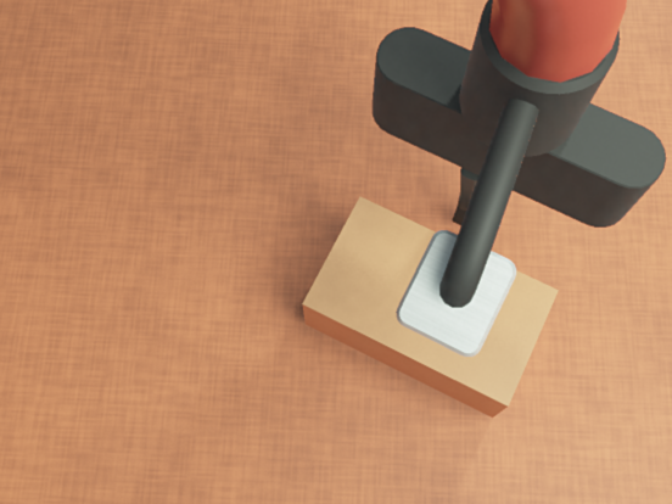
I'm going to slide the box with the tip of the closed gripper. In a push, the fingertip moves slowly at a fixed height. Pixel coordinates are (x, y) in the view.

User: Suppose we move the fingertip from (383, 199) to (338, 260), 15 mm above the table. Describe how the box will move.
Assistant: It slides, and turns counterclockwise by about 25° (seen from above).
